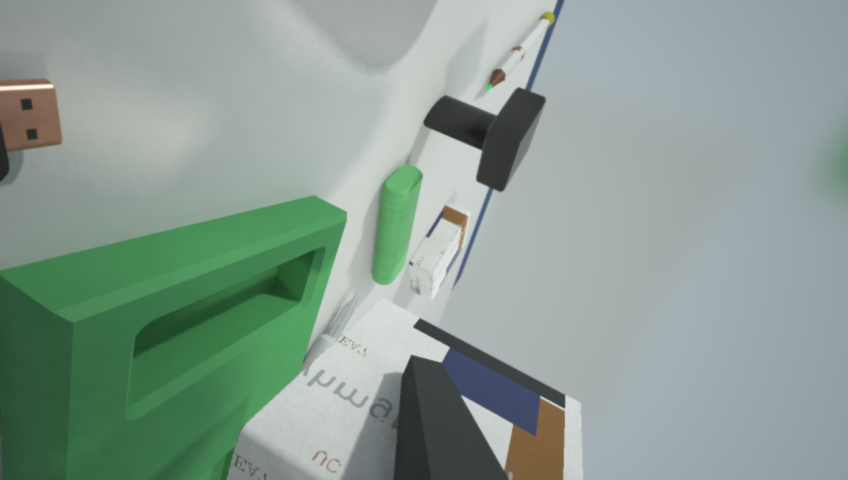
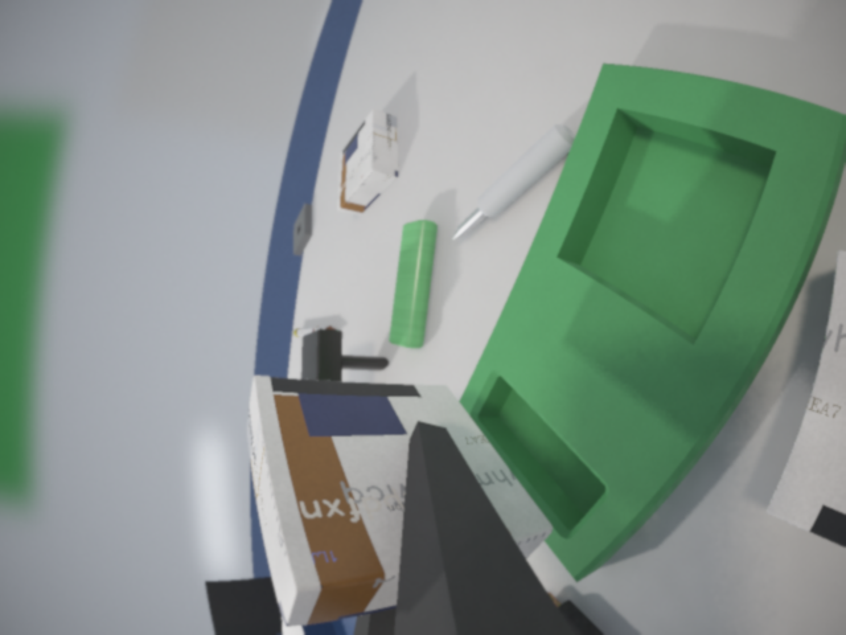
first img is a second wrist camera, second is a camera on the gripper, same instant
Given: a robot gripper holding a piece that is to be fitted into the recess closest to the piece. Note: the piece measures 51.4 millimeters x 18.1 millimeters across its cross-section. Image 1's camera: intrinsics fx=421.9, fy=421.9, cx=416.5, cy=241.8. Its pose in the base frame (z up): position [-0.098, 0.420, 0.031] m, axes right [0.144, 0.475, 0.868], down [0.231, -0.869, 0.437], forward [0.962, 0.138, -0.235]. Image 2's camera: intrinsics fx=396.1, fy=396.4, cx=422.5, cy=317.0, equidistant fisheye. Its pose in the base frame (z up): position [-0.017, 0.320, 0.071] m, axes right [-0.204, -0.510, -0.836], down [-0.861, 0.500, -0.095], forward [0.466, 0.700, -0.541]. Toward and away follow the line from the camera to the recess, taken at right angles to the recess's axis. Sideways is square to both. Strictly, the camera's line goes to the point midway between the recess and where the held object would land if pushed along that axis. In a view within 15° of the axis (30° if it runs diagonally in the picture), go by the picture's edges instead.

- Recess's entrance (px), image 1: x=247, y=315
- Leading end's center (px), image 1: x=319, y=378
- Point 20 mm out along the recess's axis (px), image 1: x=318, y=359
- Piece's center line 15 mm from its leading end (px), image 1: x=382, y=415
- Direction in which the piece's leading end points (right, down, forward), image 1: [-0.88, -0.43, 0.20]
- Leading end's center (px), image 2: x=477, y=472
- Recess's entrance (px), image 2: x=529, y=450
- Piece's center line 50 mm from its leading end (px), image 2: x=274, y=489
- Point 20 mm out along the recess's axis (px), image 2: x=478, y=459
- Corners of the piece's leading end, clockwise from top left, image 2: x=445, y=383, x=555, y=528, x=513, y=572, x=424, y=430
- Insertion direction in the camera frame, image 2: [0.84, 0.09, 0.54]
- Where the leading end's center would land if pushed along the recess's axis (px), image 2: x=537, y=459
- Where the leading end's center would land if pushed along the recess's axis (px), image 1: x=233, y=323

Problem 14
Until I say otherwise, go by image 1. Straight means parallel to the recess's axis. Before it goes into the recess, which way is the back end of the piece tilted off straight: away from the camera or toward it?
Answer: The back end is tilted 2° away from the camera.

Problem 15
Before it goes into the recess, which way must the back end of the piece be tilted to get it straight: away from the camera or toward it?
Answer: The back end must be tilted 2° toward the camera.

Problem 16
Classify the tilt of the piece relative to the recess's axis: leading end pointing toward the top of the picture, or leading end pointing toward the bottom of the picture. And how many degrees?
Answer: Down, 1 degree

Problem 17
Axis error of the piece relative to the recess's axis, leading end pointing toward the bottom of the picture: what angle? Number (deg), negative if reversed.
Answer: +1

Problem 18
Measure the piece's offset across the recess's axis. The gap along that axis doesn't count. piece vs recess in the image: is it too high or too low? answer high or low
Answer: low

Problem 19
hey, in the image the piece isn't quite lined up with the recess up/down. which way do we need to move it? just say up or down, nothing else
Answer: up

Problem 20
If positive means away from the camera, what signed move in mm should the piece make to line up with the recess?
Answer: +3 mm

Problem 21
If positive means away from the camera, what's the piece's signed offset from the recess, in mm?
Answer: -3 mm

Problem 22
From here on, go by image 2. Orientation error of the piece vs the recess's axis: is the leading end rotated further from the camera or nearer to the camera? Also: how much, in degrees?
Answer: Nearer, 1 degree

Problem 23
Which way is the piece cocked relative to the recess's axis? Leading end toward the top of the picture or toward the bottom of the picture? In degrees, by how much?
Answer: Down, 2 degrees

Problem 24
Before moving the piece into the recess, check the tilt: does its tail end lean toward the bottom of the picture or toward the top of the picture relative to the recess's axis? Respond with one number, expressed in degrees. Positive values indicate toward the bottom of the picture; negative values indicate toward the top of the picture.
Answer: -2
